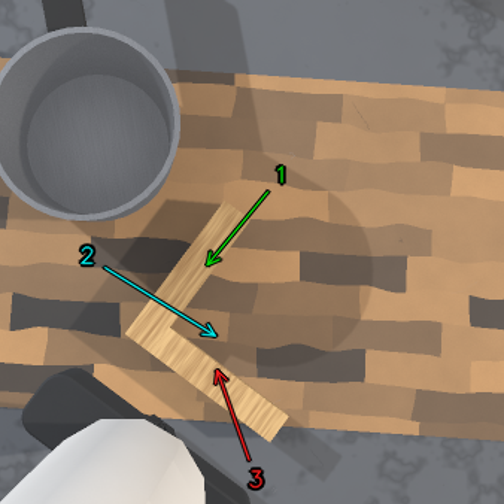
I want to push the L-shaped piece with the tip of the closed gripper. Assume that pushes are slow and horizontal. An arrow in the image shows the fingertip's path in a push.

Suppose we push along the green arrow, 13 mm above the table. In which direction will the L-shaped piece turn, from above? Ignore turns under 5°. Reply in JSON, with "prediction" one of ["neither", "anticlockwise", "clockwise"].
{"prediction": "anticlockwise"}
